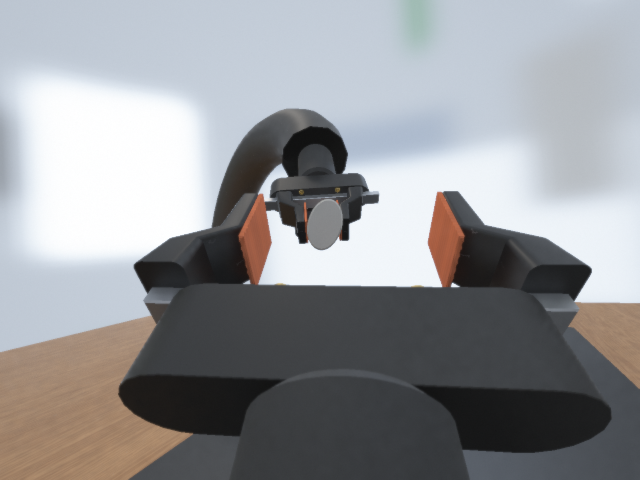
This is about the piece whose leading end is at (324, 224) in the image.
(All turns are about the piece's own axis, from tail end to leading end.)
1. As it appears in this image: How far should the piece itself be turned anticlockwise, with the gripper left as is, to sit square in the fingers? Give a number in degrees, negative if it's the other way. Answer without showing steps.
18

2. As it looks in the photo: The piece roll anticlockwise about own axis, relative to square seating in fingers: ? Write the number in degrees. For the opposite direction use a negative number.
-18

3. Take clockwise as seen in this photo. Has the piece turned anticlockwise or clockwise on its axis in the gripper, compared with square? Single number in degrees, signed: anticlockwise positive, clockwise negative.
-18
